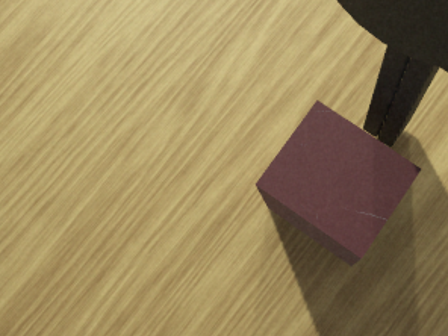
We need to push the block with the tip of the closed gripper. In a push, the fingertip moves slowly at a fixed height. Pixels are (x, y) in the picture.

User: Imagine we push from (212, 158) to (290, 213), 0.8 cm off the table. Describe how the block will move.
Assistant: It slides, and turns counterclockwise by about 15° (seen from above).
